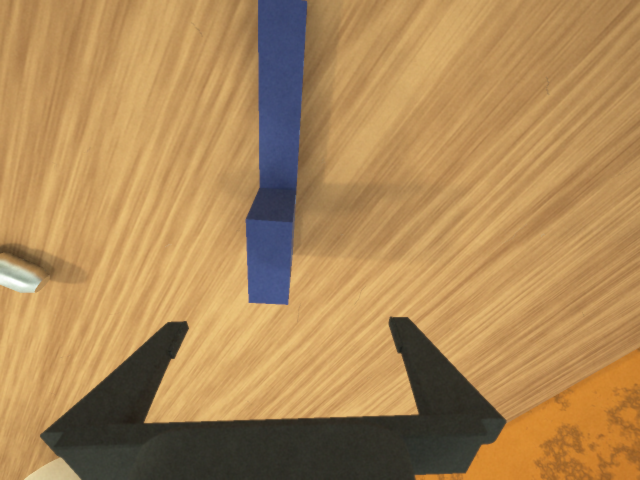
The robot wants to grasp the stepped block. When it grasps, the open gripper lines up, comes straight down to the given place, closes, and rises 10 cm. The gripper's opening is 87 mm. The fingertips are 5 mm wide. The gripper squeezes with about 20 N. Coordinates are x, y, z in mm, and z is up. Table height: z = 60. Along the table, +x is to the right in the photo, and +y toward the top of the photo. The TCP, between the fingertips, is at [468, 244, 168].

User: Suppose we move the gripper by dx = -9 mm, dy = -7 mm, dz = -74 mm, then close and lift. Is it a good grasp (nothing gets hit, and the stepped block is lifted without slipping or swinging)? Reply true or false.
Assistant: true

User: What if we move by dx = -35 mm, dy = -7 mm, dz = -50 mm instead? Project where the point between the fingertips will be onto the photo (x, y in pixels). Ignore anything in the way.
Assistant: [236, 268]

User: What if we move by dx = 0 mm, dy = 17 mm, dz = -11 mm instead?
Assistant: [288, 276]

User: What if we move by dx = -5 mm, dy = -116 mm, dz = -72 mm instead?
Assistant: [296, 358]

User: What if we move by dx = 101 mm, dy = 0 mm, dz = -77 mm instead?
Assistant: [446, 233]

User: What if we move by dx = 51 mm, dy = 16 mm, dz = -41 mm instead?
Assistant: [387, 241]

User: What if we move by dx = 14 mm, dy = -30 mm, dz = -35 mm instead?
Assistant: [320, 314]

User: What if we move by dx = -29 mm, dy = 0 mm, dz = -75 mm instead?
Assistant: [252, 238]

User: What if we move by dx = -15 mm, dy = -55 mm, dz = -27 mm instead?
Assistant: [272, 354]
